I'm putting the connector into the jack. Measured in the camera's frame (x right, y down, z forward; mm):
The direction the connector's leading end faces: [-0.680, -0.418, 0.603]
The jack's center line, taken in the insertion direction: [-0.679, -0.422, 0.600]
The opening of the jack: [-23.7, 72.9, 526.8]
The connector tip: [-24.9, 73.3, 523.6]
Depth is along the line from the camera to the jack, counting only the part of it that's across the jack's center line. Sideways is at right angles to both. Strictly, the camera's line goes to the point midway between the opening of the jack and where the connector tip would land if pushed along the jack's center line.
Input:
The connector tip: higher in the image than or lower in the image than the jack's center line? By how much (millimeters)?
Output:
1 mm lower
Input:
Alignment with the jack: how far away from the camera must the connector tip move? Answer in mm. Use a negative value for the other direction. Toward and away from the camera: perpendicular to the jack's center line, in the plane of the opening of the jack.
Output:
3
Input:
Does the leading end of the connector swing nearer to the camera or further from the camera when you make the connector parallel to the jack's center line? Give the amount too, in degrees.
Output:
0°
